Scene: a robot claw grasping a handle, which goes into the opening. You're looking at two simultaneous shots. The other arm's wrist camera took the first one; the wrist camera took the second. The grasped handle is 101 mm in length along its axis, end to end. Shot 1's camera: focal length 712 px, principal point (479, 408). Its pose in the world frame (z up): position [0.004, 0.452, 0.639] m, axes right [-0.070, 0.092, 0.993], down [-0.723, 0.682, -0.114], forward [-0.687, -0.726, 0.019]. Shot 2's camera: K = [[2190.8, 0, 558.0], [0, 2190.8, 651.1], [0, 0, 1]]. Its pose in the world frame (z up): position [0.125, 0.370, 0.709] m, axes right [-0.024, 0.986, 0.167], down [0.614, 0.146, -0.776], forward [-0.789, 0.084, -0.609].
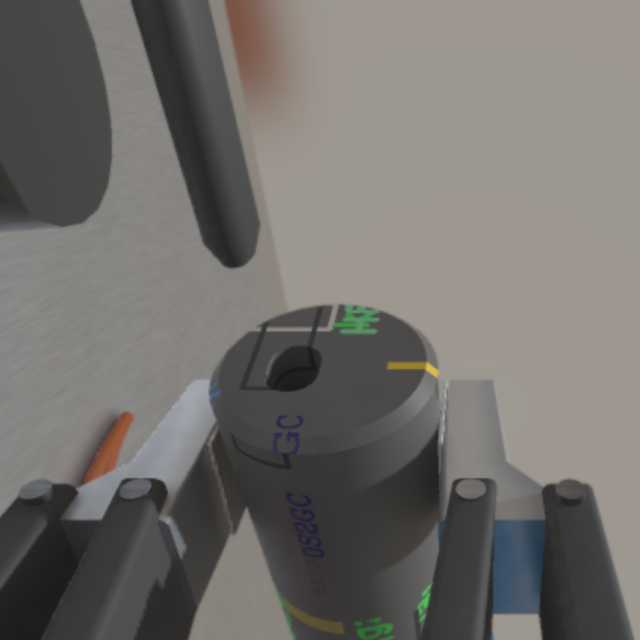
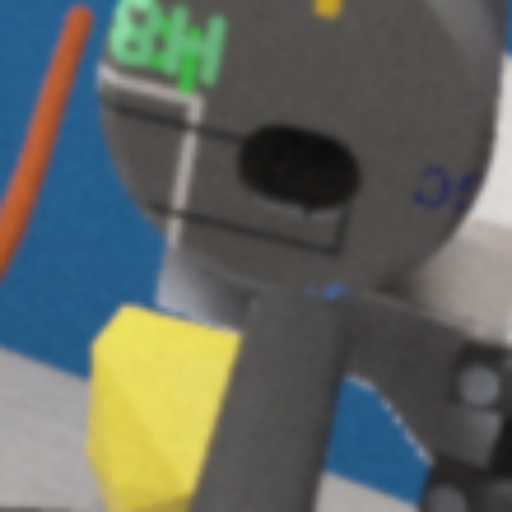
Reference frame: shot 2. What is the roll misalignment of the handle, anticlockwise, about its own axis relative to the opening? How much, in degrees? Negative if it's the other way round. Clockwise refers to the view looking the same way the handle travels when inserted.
-12
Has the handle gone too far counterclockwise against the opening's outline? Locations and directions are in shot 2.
No
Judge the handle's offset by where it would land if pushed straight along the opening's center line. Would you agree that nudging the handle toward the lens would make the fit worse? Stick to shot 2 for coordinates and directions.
No
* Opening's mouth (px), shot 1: (293, 367)
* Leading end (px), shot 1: (238, 257)
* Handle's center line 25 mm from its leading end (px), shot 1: (190, 73)
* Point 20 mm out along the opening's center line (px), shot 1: (269, 265)
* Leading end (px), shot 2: (302, 310)
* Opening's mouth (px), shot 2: (298, 171)
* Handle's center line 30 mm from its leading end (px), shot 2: (261, 474)
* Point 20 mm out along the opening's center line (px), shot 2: (274, 255)
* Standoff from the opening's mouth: 23.5 mm
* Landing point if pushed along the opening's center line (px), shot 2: (328, 208)
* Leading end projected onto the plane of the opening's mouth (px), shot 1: (271, 381)
